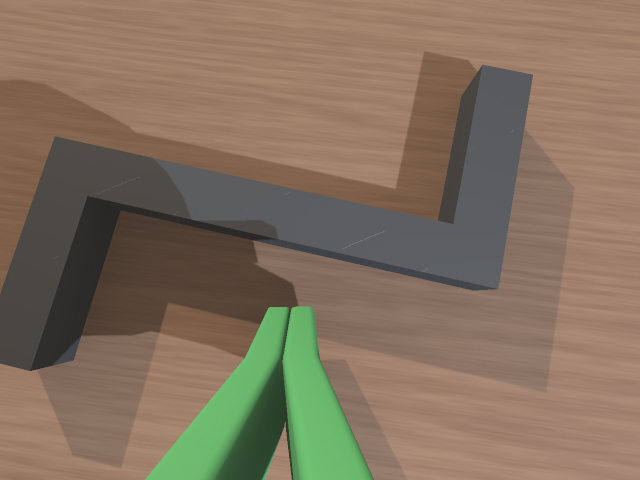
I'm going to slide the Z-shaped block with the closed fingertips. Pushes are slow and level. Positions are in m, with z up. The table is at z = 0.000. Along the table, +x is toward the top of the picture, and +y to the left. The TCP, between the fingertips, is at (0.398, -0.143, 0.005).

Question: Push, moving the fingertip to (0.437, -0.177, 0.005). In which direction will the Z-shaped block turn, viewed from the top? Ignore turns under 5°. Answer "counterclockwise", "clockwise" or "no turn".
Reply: counterclockwise

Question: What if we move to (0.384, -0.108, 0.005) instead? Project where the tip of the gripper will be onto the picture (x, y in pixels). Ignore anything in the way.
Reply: (173, 388)
